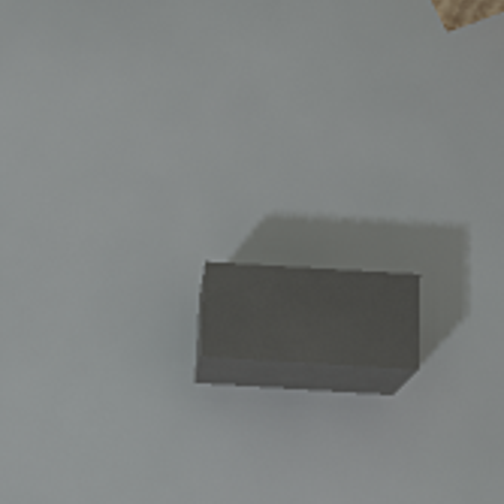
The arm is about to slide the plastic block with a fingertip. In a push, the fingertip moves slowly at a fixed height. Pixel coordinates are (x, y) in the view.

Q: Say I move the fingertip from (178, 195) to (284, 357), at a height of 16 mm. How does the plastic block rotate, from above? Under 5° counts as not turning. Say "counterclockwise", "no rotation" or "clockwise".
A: counterclockwise
